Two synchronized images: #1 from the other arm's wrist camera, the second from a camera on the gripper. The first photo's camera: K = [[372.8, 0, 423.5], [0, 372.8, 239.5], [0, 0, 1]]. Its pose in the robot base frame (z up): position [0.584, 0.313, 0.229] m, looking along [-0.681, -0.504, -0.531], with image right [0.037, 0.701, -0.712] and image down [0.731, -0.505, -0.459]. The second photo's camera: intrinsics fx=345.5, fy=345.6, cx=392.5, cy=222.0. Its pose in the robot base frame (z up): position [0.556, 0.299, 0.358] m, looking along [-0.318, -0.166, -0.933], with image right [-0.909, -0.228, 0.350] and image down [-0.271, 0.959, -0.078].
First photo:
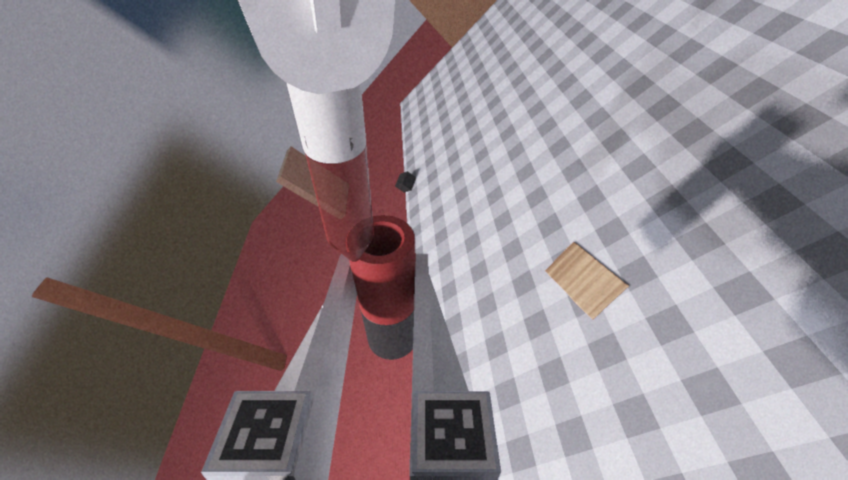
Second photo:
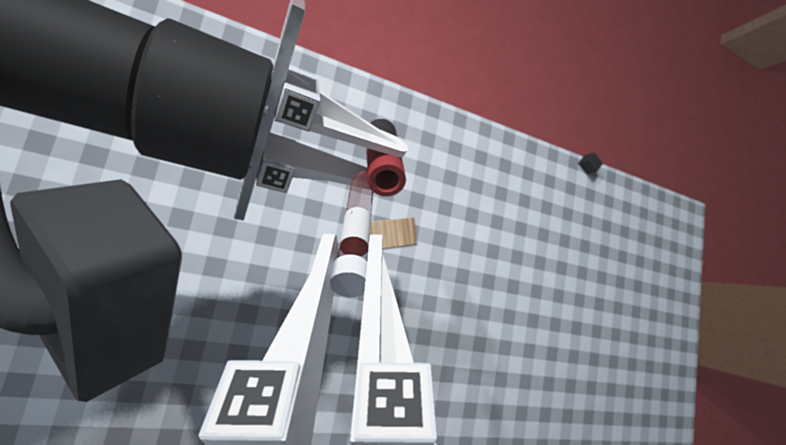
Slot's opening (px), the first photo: (380, 238)
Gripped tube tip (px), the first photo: (354, 257)
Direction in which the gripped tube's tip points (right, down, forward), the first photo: [-0.04, 0.62, 0.78]
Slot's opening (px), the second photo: (387, 181)
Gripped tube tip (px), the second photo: (363, 173)
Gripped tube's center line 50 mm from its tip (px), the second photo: (355, 237)
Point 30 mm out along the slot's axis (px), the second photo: (391, 213)
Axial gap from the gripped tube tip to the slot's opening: 10 mm
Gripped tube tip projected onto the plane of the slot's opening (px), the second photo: (363, 163)
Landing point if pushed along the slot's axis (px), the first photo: (359, 280)
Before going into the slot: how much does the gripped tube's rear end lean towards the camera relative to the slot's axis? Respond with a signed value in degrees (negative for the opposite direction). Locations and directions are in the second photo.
-0.1
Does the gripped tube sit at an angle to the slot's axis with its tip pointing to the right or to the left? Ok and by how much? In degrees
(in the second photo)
Right, 5.0 degrees
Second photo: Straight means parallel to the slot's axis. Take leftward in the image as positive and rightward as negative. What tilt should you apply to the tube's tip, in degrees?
5.0°
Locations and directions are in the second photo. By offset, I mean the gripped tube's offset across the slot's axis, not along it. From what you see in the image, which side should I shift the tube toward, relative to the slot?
The right
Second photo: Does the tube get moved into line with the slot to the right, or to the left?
right
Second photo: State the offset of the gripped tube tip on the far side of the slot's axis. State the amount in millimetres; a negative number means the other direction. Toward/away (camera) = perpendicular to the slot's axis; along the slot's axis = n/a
-12
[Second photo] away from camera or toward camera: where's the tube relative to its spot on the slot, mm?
toward camera, 12 mm
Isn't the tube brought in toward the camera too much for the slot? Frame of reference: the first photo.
Yes
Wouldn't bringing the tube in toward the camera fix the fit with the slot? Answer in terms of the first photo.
No
